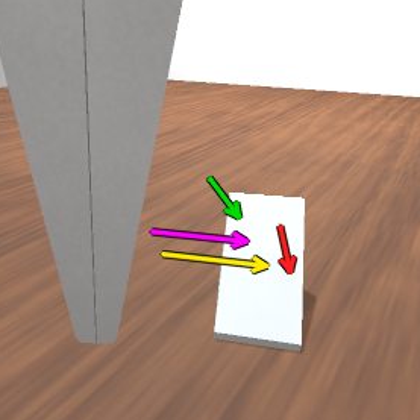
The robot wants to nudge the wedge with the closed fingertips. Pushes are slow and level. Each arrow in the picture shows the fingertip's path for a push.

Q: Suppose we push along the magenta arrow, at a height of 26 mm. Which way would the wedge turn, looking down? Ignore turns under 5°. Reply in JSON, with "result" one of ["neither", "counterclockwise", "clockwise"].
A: {"result": "neither"}
